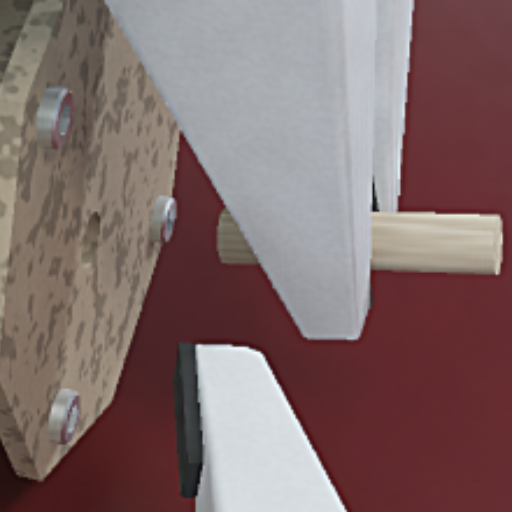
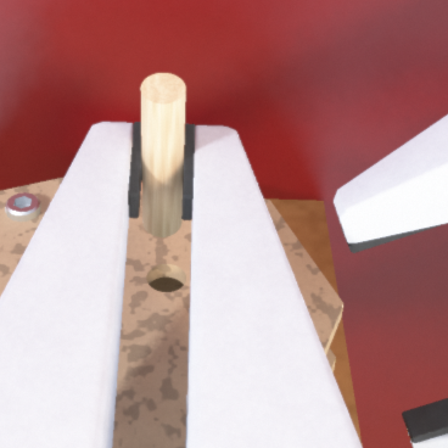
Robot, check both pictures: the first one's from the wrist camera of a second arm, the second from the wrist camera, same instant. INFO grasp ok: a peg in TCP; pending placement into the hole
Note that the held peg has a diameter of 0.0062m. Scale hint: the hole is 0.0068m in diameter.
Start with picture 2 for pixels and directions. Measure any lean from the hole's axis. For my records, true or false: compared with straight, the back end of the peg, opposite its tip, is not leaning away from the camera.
True

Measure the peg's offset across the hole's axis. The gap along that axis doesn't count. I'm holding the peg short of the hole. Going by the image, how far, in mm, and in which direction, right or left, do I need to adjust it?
0.8 mm, right

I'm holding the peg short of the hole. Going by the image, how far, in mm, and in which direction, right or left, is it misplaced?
0.8 mm, left

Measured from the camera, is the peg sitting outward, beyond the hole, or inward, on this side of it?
Inward
